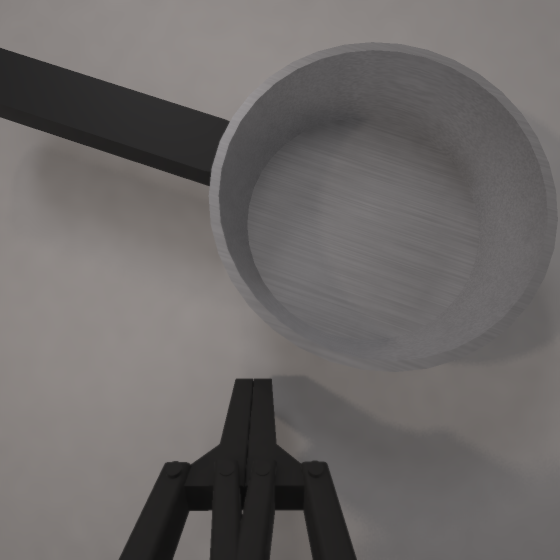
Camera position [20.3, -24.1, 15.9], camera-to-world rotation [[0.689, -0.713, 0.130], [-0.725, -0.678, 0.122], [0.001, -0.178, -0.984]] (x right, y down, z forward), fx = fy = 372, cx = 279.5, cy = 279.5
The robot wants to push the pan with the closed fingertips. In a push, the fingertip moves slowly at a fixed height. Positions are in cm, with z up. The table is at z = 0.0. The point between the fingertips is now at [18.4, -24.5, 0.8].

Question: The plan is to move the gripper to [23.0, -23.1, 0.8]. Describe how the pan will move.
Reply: It slides along with almost no turn.

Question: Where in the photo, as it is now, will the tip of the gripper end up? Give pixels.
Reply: [307, 281]

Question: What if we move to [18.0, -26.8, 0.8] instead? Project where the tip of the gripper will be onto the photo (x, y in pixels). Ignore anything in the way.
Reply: [288, 440]
